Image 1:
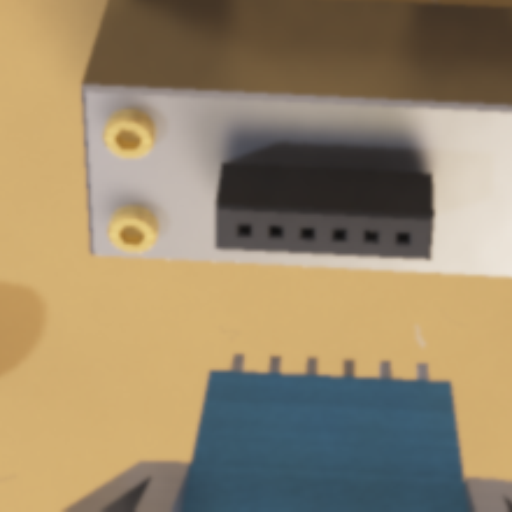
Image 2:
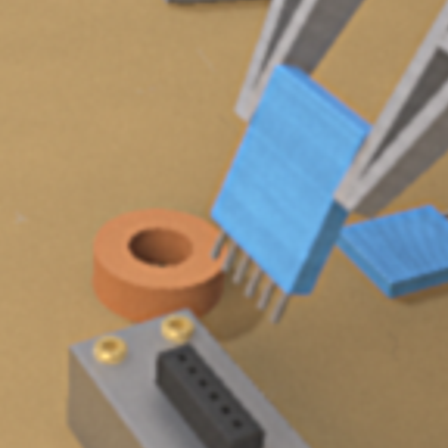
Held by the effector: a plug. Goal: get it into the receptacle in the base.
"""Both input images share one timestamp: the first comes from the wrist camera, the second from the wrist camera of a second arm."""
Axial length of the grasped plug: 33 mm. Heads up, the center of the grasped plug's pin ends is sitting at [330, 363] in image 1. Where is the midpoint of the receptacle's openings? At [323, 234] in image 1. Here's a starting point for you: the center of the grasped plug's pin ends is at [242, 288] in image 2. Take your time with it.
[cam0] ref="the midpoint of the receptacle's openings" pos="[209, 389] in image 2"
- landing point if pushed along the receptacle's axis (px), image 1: [337, 213]
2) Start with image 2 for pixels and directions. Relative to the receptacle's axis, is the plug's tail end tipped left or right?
right
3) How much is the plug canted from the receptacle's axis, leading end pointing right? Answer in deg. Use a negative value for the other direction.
-16
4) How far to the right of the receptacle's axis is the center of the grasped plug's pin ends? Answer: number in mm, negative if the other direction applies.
3
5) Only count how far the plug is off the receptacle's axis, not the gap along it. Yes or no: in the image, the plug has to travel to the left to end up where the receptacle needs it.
Yes
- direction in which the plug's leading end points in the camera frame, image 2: [-0.36, 0.85, 0.38]
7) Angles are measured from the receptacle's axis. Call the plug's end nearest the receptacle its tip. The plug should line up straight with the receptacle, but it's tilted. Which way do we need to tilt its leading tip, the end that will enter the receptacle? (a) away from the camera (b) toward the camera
a
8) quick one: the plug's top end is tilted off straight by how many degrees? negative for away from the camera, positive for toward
-12°
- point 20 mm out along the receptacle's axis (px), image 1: [315, 379]
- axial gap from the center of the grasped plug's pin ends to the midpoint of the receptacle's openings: 21 mm
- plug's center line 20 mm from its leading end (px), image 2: [293, 177]
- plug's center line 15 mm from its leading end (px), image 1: [327, 449]
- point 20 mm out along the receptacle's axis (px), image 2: [220, 293]
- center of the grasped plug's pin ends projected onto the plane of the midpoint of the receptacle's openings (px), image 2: [230, 388]
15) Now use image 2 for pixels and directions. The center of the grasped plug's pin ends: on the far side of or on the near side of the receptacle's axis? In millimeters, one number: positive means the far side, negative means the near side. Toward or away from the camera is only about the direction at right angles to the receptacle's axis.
1
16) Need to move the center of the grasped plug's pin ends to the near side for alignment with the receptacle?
yes
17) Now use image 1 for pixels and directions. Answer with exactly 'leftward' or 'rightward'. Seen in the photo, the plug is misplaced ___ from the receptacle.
rightward
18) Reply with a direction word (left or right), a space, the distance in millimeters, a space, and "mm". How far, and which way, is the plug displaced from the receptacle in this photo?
right 1 mm
